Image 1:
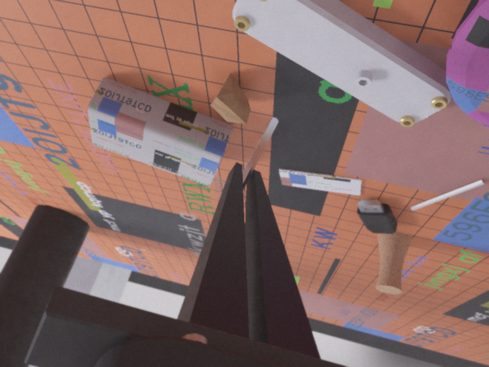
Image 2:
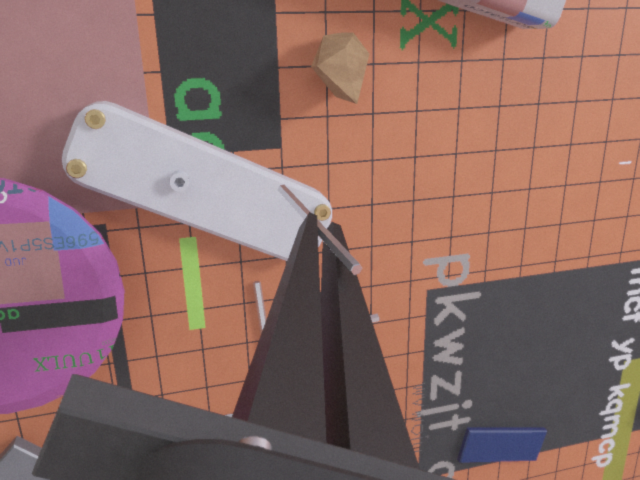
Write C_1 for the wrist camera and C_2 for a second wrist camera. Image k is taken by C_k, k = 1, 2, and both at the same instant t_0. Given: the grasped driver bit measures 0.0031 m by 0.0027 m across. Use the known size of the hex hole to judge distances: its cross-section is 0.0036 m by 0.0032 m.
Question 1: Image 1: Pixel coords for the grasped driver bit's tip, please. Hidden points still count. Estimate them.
(274, 120)
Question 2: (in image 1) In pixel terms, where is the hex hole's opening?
(363, 82)
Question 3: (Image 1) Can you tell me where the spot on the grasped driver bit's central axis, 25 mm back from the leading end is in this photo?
(249, 169)
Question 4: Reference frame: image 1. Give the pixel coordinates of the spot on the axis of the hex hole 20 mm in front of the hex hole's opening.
(355, 124)
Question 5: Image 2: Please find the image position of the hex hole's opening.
(179, 182)
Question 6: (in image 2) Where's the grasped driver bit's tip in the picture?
(282, 188)
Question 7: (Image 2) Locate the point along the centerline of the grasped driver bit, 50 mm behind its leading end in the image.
(355, 268)
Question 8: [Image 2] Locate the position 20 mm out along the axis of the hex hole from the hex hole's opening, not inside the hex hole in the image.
(181, 198)
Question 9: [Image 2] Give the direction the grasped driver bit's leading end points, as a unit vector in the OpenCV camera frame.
[-0.39, -0.43, 0.81]
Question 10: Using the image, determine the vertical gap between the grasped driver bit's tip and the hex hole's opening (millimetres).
24 mm
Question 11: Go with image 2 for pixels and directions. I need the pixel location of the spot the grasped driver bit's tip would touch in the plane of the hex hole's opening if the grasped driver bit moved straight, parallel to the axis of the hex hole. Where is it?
(267, 171)
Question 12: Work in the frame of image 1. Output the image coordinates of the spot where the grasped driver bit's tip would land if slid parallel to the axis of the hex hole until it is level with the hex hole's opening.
(288, 71)
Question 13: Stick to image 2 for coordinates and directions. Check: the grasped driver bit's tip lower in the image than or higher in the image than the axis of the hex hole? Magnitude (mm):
Higher, 2 mm
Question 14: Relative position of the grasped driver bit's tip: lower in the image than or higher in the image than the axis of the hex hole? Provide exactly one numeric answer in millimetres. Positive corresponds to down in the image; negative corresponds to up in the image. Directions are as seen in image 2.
-2
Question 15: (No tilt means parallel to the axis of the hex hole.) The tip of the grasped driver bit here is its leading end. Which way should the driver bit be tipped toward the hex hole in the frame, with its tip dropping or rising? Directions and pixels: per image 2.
dropping
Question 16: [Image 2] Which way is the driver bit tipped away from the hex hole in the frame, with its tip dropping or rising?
rising
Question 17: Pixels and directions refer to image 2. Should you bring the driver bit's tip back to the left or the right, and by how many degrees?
The right, 8°
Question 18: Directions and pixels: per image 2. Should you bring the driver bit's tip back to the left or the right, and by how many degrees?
The right, 8°
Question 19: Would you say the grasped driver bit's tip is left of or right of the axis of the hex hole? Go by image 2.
Right
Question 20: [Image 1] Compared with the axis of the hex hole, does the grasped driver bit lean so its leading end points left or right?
Right
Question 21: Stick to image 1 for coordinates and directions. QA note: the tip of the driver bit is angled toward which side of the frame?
Right
